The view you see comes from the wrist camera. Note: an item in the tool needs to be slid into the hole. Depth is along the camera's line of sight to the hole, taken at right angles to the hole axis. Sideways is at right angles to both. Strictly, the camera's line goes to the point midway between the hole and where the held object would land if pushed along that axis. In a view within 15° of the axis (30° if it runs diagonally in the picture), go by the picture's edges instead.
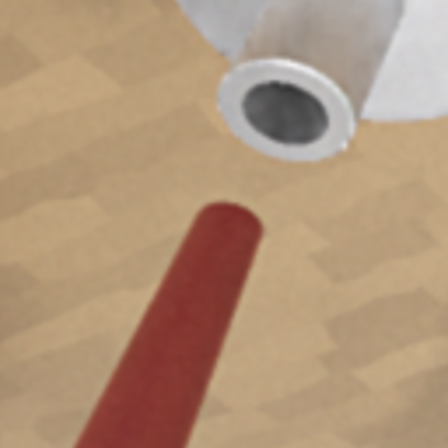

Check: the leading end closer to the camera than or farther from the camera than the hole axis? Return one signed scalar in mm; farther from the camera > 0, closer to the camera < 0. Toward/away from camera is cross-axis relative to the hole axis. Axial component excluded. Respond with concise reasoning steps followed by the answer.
Leading end at (229, 226), hole at (285, 114)
Gap along the axis ≈ 24.7 mm
Pushed straight in, it lands at (293, 100)
Its miss has a component of 15.9 px closer to the camera
Scale that way ≈ 5.58 px/mm
Offset = 15.9 / 5.58 = 2.8 mm
Answer: -2.8
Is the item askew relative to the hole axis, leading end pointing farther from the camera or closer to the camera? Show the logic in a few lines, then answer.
If it were straight, the item would be seen about 48° from end-on
It's seen about 43° from end-on
Its tail end leans 48 - 43 = 5° closer to the camera, so its leading end points farther from the camera
Answer: farther
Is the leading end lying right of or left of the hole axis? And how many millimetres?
right, 0.1 mm
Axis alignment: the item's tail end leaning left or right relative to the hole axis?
right
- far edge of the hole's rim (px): (272, 140)
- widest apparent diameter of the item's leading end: 71 px
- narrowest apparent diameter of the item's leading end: 48 px
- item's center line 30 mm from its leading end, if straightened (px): (123, 435)
